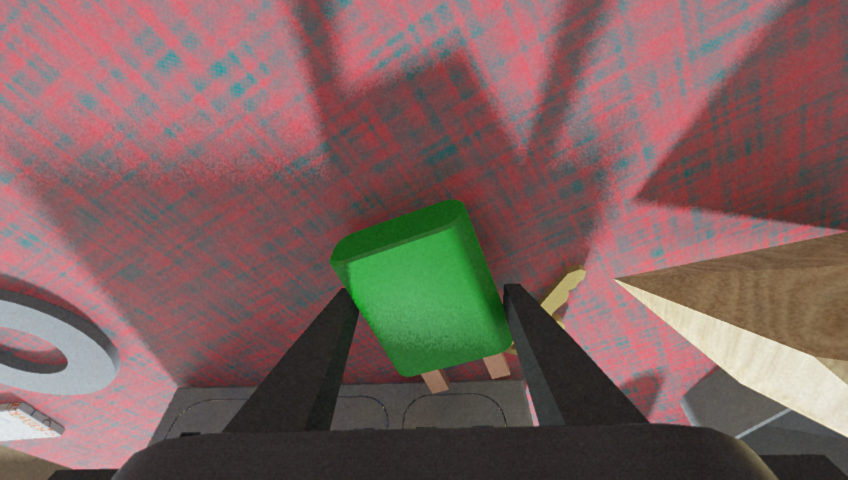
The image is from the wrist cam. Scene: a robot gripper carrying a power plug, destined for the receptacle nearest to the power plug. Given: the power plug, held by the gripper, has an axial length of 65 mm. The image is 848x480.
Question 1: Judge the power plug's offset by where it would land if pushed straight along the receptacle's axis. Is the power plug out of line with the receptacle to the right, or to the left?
right
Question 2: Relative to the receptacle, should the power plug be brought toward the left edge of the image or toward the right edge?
It should be brought toward the left edge.
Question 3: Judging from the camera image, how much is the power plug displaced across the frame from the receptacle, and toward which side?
4 mm toward the right
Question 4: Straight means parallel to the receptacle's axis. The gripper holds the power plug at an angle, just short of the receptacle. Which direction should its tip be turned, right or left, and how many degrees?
Left, 21.4 degrees
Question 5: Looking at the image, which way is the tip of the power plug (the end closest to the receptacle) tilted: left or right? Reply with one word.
right
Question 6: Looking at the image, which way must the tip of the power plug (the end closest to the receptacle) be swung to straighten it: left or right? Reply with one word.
left
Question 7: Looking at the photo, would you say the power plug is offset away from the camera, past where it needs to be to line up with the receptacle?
Yes
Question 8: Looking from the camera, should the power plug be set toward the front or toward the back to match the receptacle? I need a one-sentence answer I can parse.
It should be set toward the front.
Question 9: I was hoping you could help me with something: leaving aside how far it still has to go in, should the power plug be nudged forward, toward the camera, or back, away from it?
forward
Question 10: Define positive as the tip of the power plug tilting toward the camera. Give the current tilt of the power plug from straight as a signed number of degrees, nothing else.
6.0
